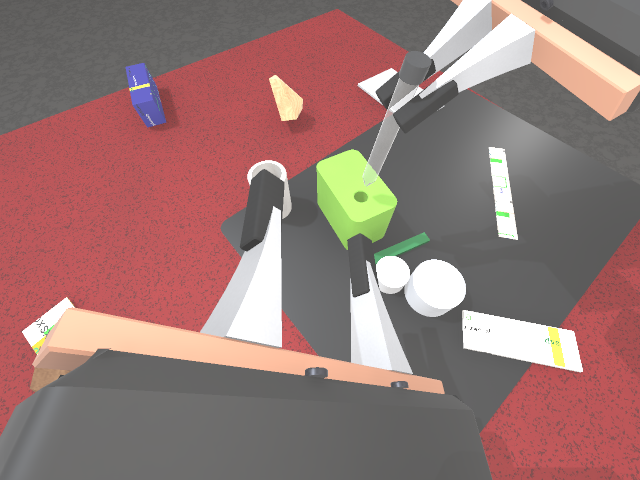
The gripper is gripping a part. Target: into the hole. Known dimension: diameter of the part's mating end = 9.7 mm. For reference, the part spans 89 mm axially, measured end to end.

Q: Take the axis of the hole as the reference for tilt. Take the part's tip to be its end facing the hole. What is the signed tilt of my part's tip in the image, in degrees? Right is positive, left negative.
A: -6.7°
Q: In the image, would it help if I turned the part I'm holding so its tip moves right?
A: Yes
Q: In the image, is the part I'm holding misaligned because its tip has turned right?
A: No
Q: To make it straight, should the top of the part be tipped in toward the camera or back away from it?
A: It should be tipped 1.5 degrees back away from the camera.
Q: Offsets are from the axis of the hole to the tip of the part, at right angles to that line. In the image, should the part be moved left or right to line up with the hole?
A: Left
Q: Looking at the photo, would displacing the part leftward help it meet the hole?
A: Yes
